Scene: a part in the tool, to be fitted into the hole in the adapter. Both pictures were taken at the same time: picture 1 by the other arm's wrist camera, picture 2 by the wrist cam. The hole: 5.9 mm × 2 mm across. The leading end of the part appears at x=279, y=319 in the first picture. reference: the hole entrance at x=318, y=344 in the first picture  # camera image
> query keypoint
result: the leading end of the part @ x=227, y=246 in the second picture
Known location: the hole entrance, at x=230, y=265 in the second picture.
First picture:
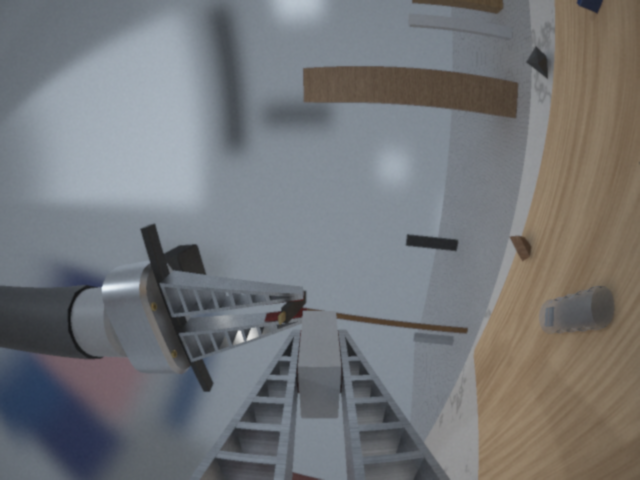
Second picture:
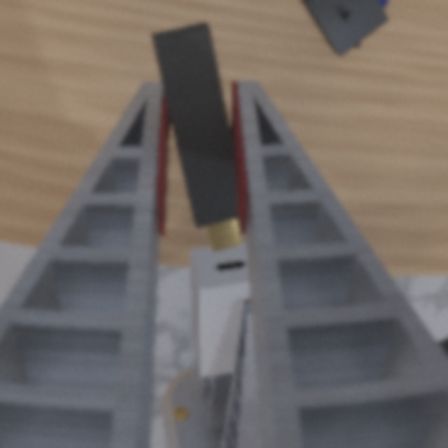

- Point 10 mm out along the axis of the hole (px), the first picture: x=318, y=331
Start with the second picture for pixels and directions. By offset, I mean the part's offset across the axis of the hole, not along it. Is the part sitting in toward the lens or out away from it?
in
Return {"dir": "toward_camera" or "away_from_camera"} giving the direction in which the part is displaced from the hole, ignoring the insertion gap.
{"dir": "toward_camera"}
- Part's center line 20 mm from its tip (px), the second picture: x=203, y=141
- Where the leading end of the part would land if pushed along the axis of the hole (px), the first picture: x=272, y=353
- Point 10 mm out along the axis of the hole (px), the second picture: x=231, y=233
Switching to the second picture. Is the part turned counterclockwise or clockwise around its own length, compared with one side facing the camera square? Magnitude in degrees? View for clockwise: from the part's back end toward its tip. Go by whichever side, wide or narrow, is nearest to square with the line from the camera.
Can't tell exactly from this view: probably between 12.0° clockwise and 20.0° counterclockwise. I'd look again from closer, or from another side.
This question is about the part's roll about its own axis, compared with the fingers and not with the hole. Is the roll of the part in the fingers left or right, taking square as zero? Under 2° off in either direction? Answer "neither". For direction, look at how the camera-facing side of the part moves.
Right
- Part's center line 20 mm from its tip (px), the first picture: x=293, y=306
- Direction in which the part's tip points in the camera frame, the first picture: [-0.26, 0.15, -0.95]
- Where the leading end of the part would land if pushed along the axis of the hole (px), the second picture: x=225, y=341
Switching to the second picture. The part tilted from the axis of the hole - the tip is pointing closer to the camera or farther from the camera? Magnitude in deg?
13.4° closer
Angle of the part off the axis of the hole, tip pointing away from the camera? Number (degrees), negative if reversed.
-13.4
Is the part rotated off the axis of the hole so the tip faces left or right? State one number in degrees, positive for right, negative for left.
11.0
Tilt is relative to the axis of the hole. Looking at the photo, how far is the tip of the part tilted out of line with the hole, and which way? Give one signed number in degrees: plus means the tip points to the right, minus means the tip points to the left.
11.0°
